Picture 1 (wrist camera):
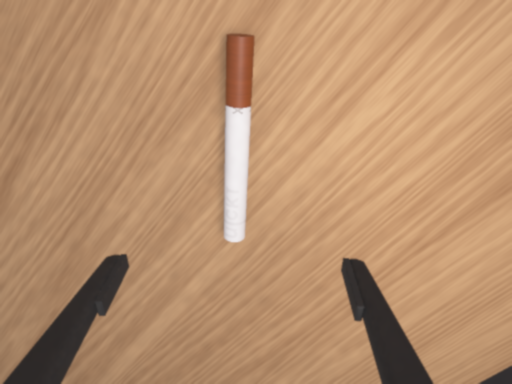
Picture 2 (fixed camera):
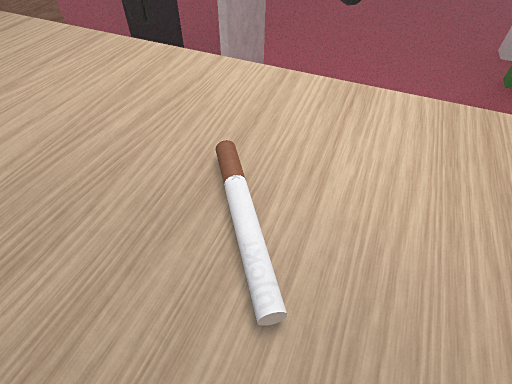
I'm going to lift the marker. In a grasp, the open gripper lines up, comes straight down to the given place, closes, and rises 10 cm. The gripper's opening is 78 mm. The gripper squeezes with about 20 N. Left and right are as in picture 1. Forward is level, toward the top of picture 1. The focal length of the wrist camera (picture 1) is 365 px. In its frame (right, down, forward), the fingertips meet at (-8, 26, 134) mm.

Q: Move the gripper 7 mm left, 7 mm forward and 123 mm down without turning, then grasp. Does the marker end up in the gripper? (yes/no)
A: yes
